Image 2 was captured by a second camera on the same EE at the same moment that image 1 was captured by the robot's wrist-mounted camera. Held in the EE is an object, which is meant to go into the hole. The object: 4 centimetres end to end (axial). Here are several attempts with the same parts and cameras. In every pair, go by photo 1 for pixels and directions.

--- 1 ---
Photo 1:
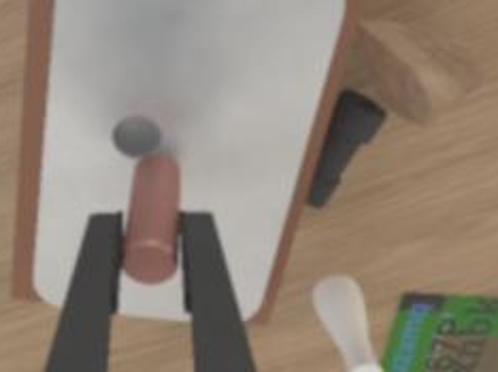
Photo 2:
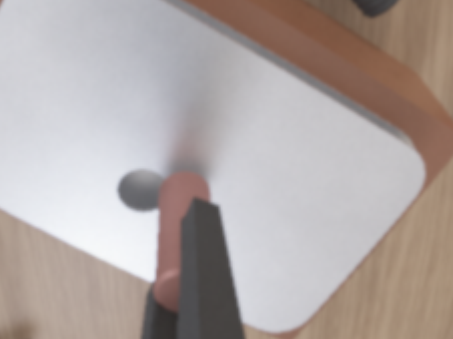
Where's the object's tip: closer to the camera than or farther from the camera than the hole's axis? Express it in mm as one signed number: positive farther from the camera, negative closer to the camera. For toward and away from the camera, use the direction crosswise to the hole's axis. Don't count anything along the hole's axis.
9.9

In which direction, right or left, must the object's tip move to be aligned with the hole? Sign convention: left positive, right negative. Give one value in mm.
6.2

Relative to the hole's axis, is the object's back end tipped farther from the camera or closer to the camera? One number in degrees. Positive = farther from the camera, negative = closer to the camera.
1

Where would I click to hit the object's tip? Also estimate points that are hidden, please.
(157, 172)

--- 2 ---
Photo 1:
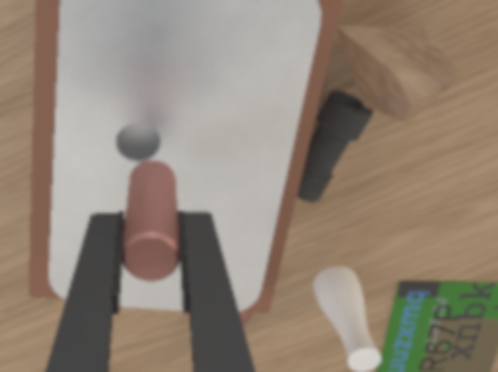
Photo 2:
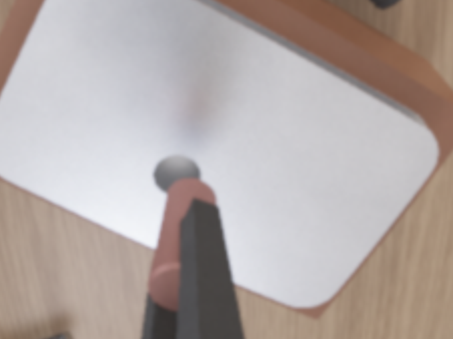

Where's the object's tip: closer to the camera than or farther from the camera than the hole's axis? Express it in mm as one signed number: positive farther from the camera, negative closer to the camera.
2.7

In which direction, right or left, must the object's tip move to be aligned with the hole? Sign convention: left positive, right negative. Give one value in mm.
4.5

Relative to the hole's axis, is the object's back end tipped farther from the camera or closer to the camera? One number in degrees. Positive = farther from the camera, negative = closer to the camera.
-5

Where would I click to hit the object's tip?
(152, 179)

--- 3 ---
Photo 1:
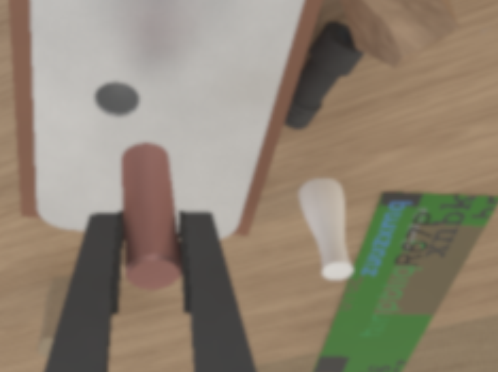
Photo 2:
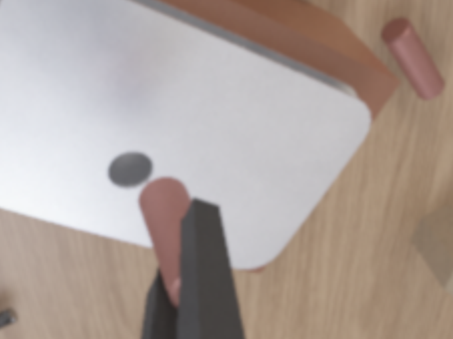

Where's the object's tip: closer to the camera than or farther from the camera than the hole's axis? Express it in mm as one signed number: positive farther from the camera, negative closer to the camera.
0.4

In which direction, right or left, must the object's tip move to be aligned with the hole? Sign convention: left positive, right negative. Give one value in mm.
9.8

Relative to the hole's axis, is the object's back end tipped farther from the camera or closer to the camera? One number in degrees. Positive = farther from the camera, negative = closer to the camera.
-2

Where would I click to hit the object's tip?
(144, 158)

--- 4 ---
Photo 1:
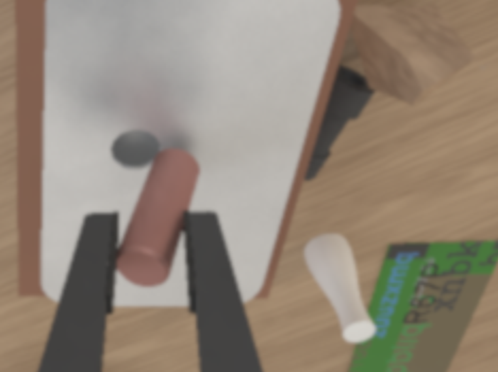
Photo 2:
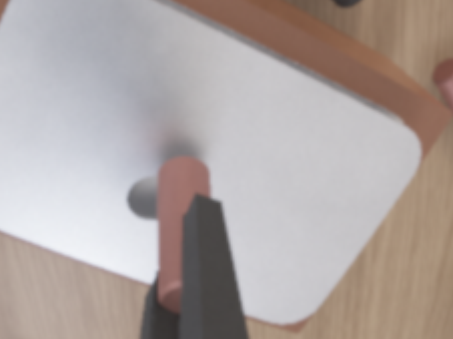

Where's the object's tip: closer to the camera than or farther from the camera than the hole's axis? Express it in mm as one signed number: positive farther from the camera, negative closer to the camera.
5.0

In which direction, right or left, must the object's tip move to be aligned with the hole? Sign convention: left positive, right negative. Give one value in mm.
11.2

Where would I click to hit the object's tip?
(177, 165)
